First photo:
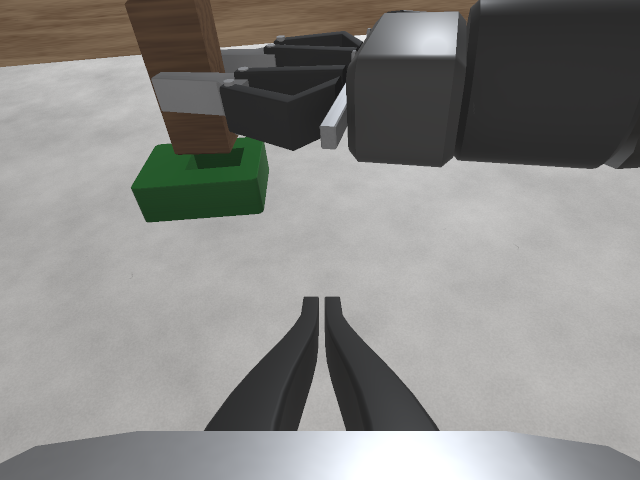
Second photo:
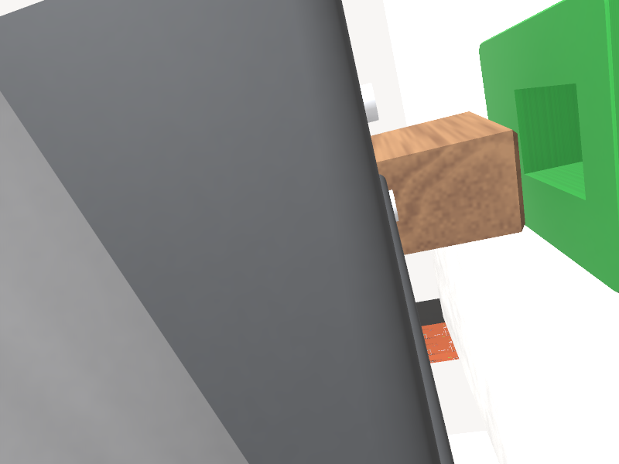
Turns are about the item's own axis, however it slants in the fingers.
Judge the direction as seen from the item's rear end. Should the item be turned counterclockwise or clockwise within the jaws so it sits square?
clockwise
